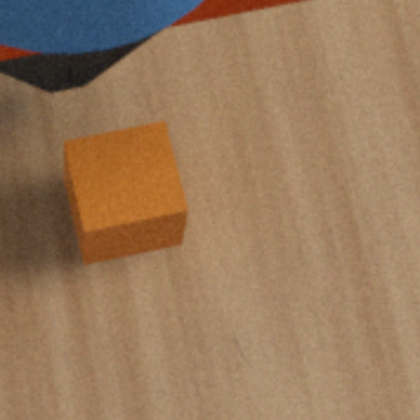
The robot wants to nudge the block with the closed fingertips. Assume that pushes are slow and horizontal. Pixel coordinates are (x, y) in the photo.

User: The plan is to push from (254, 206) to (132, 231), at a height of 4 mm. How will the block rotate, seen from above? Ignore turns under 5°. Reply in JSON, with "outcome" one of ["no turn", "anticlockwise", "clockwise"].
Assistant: {"outcome": "clockwise"}
